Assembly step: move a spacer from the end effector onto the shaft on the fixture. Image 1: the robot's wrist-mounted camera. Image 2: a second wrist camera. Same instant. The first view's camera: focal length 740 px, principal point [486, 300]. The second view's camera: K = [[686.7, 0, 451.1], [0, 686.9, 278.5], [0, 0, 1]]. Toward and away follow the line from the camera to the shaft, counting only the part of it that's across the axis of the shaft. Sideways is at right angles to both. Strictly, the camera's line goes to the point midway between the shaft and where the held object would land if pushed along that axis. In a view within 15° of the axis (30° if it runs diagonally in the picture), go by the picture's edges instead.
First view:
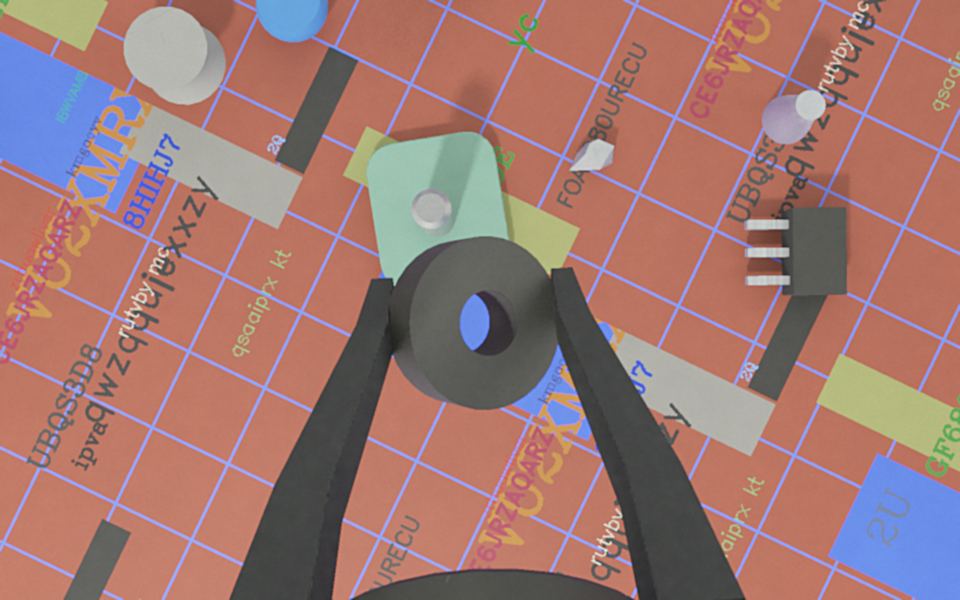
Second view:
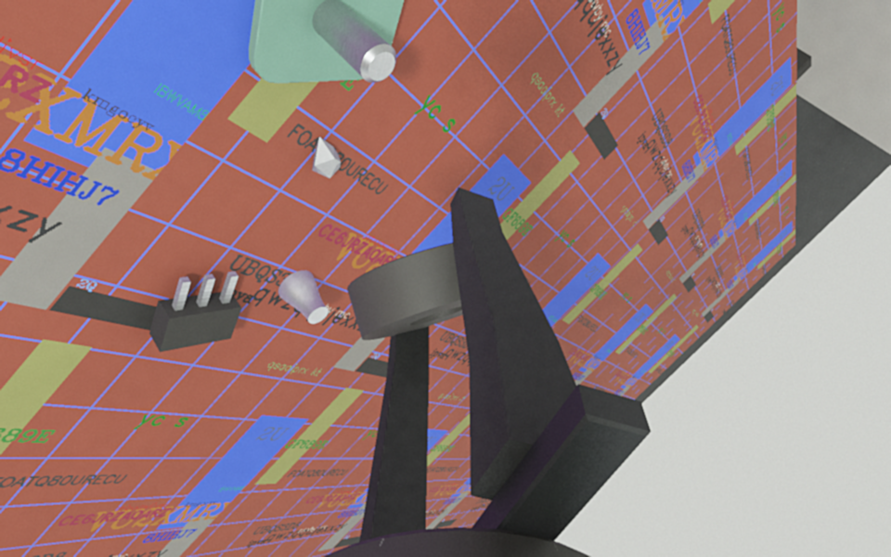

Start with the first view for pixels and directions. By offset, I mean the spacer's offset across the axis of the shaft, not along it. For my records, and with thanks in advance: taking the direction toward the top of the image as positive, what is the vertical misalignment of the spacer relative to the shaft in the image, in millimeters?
-40.9 mm
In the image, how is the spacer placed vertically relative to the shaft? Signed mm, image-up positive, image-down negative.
-40.9 mm
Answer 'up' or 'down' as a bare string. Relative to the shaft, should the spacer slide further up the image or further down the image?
up
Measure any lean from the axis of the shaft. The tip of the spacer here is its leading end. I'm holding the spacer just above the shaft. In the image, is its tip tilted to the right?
No
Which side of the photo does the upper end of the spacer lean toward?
The right.
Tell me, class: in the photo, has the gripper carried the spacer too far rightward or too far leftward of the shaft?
It has carried it too far rightward.
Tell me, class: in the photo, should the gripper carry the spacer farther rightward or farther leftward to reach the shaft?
It should carry it farther leftward.
